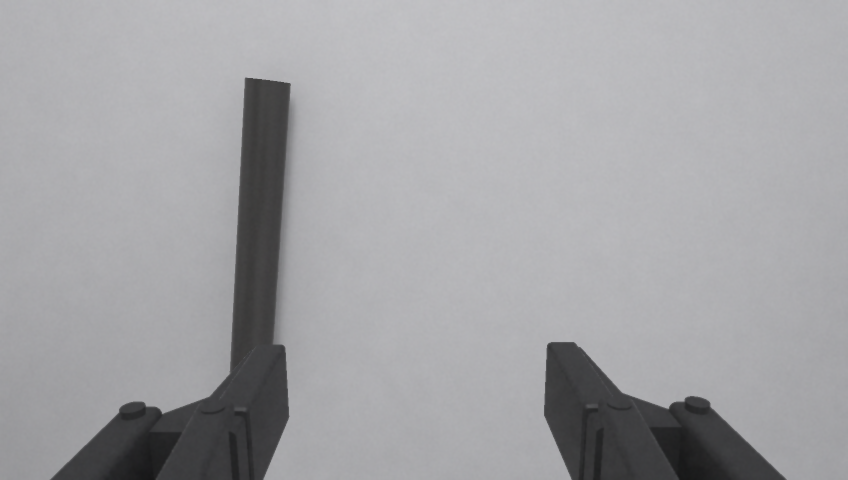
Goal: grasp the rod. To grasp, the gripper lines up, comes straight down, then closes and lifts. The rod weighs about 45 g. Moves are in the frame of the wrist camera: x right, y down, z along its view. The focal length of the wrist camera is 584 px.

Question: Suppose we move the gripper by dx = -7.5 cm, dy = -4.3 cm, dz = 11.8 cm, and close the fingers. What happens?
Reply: It slips out of the fingers as they lift.

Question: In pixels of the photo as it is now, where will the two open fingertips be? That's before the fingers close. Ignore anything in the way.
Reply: [183, 224] and [326, 223]

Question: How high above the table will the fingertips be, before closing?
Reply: 1.7 cm

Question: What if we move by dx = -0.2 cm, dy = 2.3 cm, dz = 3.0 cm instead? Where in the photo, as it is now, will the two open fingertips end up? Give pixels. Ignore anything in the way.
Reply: [303, 434] and [517, 432]

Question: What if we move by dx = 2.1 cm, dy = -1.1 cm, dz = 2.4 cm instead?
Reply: [377, 324] and [597, 322]
